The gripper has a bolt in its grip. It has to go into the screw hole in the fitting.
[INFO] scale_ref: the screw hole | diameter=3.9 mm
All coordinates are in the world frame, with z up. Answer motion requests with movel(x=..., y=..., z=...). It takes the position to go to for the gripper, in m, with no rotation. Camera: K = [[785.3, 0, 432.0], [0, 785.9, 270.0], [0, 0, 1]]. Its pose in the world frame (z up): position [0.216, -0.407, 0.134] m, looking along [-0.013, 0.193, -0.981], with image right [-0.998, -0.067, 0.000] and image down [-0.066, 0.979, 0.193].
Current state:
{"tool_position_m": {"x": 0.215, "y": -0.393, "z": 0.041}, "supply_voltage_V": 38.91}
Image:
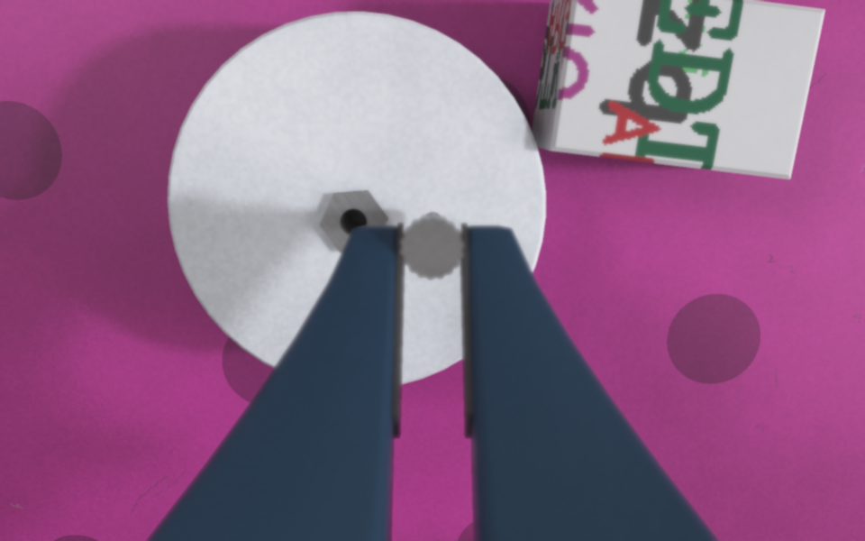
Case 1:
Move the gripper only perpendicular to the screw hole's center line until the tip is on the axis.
movel(x=0.226, y=-0.392, z=0.041)

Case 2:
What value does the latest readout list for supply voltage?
38.91 V
